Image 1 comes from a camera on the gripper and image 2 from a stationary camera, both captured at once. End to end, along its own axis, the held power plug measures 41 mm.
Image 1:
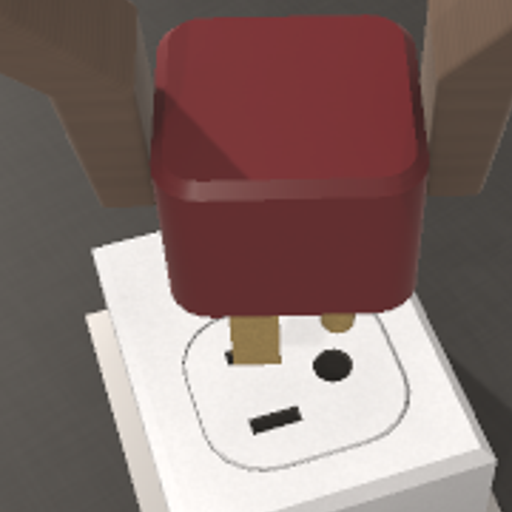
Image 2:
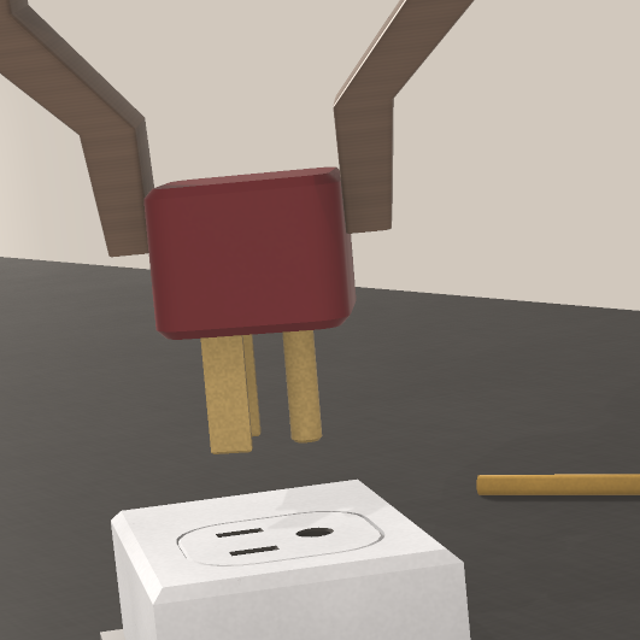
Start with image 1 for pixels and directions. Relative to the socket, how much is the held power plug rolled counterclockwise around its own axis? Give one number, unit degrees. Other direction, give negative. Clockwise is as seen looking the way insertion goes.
-17

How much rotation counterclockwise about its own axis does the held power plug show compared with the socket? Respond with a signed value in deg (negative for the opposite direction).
-17

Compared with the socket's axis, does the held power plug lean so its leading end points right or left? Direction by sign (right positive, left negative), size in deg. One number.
-1

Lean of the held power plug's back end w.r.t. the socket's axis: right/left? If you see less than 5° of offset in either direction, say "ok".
ok

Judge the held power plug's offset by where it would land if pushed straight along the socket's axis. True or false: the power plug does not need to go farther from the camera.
False

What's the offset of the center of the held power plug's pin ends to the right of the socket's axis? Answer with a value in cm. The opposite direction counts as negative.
0.03

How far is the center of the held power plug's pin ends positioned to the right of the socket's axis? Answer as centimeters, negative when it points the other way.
0.03
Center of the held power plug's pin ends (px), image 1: (294, 322)
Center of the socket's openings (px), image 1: (295, 376)
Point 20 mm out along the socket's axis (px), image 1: (291, 293)
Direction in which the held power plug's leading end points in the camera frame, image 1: [-0.01, 0.57, 0.82]
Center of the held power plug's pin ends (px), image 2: (269, 442)
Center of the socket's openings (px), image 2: (278, 537)
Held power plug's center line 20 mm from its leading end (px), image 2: (258, 316)
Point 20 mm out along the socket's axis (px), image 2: (265, 413)
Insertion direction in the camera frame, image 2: [0.11, 0.98, 0.13]
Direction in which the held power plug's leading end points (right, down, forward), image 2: [0.10, 0.99, 0.13]
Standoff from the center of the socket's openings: 1.57 cm
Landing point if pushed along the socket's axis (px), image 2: (279, 539)
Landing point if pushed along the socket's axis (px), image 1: (297, 385)

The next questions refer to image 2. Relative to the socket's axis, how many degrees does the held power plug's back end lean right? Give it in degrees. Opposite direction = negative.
1

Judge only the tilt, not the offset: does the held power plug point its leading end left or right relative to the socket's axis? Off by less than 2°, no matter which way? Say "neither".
neither

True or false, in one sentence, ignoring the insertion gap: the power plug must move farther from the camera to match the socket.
True, it must move farther from the camera.

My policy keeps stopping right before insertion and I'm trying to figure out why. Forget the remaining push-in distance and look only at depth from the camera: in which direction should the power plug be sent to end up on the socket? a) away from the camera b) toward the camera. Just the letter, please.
a
